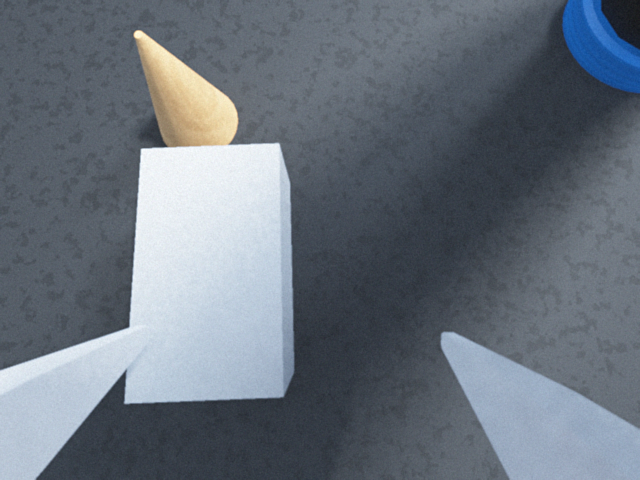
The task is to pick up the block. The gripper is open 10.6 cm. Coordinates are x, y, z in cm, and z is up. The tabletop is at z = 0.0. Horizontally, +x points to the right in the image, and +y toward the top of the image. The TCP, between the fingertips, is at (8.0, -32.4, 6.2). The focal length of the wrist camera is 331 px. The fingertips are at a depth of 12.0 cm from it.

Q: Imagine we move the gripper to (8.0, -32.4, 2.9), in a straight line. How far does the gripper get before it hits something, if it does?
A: About 1.3 cm

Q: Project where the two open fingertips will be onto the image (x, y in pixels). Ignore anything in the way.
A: (186, 326) and (415, 331)

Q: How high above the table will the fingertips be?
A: 2.9 cm
